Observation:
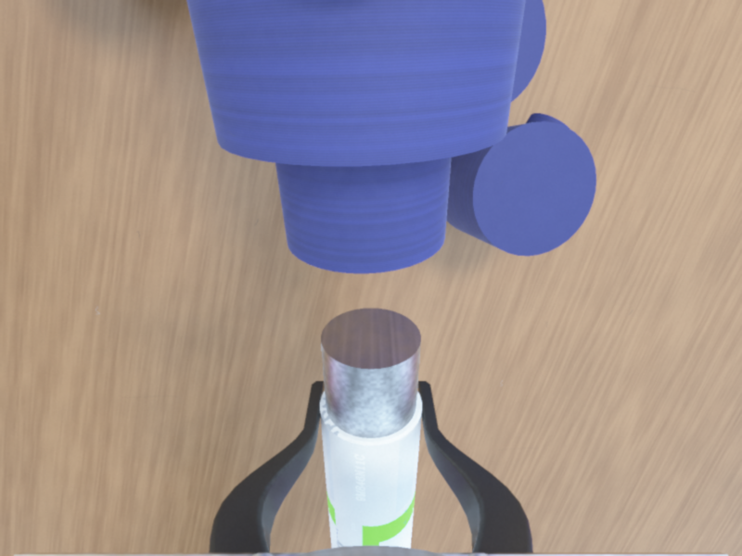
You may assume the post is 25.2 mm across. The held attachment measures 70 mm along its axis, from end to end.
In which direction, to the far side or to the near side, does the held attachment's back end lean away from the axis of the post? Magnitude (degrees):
2° to the near side

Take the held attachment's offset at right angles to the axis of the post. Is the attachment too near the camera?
Yes

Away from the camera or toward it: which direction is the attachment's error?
Toward the camera.

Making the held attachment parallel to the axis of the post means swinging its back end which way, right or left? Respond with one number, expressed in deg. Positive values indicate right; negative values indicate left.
1

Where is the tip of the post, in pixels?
[371, 335]

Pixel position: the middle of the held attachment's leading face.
[366, 235]

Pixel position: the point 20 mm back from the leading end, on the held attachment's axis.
[362, 135]

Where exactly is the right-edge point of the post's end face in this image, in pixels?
[420, 335]

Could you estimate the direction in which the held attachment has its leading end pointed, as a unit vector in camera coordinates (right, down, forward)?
[0.03, 0.86, 0.52]

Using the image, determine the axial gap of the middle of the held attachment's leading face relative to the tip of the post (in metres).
0.029

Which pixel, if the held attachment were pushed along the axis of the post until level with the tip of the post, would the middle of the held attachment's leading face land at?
[366, 344]

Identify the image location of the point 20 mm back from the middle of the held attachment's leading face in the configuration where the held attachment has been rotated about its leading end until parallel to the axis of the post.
[365, 134]

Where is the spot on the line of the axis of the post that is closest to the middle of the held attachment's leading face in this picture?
[371, 228]
